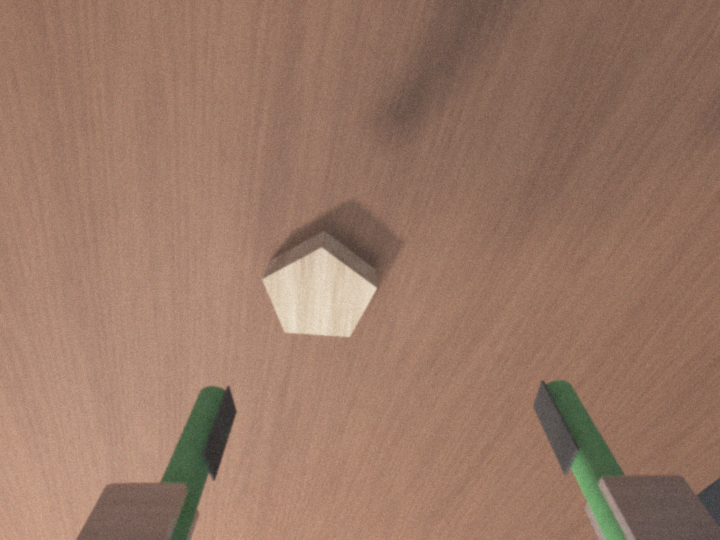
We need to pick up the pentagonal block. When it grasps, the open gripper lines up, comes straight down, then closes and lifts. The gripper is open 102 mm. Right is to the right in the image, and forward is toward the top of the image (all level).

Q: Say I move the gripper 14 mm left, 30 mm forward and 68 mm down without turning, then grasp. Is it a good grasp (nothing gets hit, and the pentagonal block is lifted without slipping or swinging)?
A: No.

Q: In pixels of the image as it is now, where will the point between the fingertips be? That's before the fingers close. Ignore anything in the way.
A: [346, 228]

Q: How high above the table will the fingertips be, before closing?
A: 4 mm

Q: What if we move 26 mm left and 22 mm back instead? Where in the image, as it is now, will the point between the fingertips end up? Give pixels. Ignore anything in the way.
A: [310, 436]

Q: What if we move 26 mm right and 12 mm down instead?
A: [455, 369]

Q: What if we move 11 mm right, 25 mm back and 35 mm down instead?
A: [402, 370]

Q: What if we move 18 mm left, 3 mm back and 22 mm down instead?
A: [334, 355]
